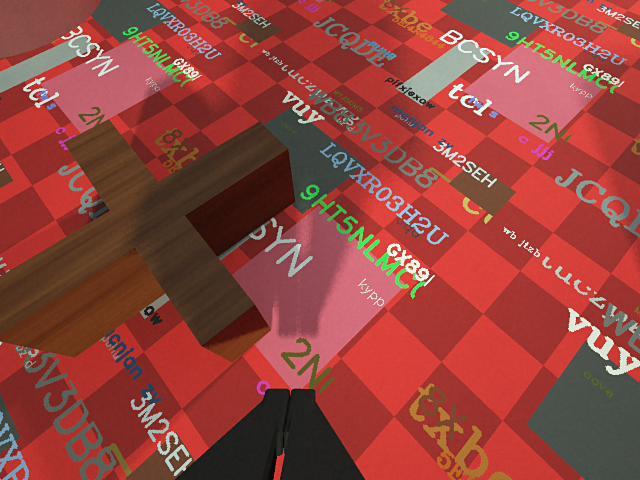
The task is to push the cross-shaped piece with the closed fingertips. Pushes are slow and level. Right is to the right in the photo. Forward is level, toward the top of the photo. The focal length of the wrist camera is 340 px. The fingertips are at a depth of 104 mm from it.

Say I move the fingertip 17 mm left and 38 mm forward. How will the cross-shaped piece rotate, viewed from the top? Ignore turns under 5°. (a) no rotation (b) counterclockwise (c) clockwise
b

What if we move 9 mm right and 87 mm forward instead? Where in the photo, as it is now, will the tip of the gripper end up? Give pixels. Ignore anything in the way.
[320, 171]

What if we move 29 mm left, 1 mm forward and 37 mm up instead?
[138, 388]
